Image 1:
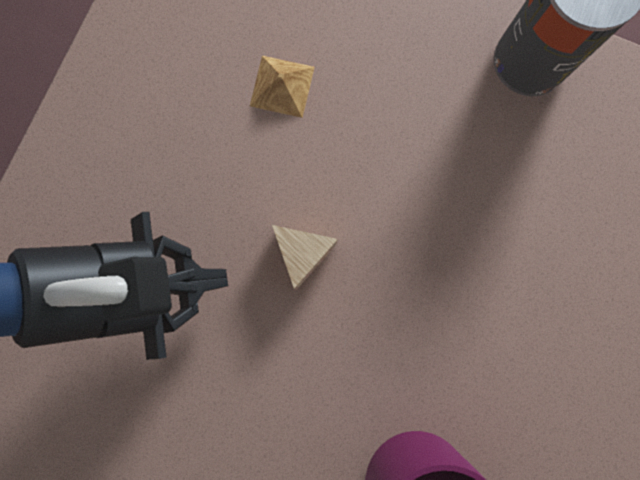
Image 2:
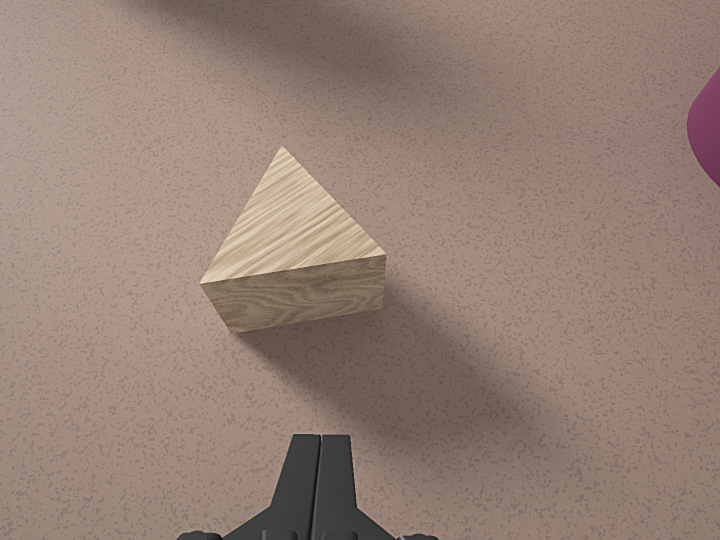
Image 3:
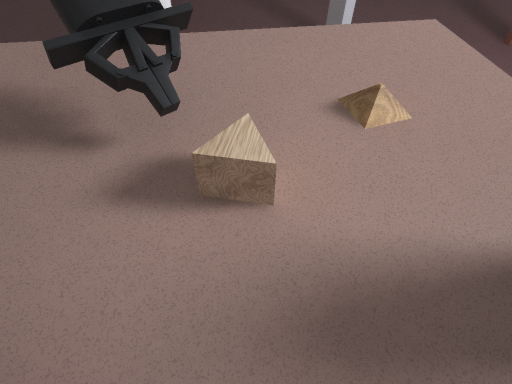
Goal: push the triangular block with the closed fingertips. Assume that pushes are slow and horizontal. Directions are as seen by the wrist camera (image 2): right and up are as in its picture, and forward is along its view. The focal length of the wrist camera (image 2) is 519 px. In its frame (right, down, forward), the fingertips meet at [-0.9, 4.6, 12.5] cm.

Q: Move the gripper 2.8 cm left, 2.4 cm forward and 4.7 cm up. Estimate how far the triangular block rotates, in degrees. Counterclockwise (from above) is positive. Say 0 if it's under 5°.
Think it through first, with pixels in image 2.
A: The push goes from [322, 459] to [230, 266].
In image 2, it goes mostly up.
The center of mass is at [297, 256]. Projected to the push's height, it's at [291, 232].
The push's line passes left of the center of mass.
Pushing up, left of the center of mass, turns it clockwise.
Answer: -22
